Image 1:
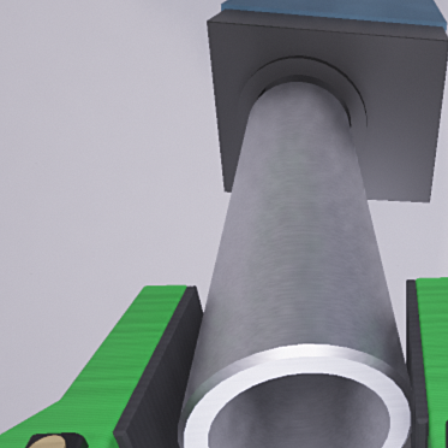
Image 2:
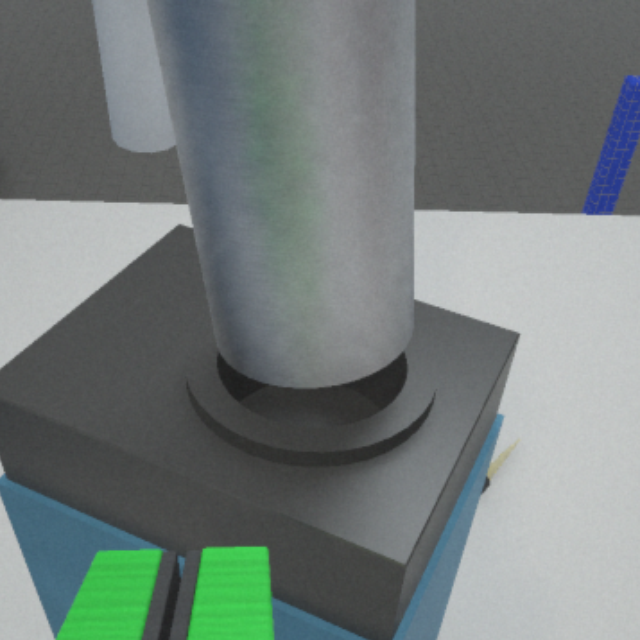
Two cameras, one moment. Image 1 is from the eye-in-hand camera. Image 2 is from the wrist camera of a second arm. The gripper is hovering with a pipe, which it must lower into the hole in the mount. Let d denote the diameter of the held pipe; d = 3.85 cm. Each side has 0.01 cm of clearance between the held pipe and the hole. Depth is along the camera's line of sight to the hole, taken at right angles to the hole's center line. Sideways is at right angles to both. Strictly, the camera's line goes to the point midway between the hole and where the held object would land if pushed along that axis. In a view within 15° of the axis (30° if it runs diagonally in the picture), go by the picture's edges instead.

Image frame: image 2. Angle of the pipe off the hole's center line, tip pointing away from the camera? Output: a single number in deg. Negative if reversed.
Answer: -3
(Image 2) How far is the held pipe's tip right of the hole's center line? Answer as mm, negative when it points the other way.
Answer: 0.0
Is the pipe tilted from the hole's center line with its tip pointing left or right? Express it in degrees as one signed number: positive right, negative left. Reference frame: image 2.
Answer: 7
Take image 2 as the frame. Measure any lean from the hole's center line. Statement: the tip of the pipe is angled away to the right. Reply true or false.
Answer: true
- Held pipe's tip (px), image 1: (299, 131)
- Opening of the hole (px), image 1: (302, 122)
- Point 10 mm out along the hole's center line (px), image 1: (299, 132)
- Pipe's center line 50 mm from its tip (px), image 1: (300, 193)
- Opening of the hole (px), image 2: (313, 360)
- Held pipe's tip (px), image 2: (314, 325)
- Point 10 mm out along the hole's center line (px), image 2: (315, 320)
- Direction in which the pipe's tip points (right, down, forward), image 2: [0.06, 0.74, 0.67]
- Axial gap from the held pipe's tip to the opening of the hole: 8.7 mm
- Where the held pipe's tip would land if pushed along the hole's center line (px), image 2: (312, 360)
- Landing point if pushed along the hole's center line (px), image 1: (302, 122)
